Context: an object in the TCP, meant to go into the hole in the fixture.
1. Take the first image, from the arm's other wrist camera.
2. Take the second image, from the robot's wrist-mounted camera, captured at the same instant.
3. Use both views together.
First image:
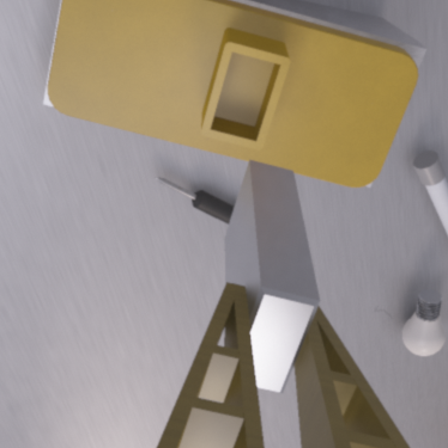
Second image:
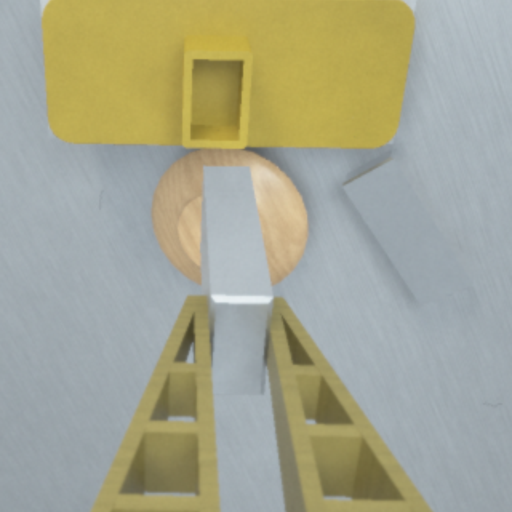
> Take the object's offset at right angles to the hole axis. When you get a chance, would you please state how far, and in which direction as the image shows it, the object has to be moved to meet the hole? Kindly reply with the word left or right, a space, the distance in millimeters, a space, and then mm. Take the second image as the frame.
right 1 mm
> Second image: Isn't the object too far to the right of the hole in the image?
No
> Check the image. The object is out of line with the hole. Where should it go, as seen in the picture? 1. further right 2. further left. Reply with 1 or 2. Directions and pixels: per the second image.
1
